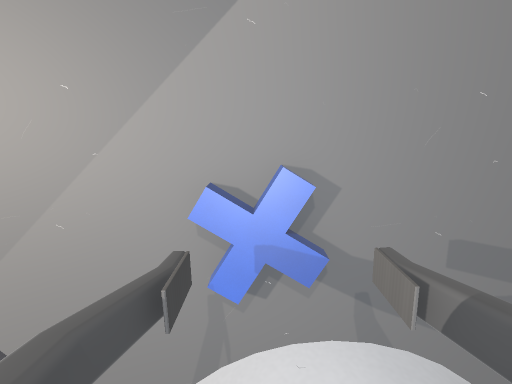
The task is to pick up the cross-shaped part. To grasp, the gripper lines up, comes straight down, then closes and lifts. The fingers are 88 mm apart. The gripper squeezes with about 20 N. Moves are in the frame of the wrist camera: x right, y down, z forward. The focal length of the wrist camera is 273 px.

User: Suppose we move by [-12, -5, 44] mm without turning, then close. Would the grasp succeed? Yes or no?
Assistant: Yes

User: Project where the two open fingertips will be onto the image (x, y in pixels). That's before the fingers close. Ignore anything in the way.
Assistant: [187, 240] and [324, 238]

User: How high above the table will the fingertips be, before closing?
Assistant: 5 mm
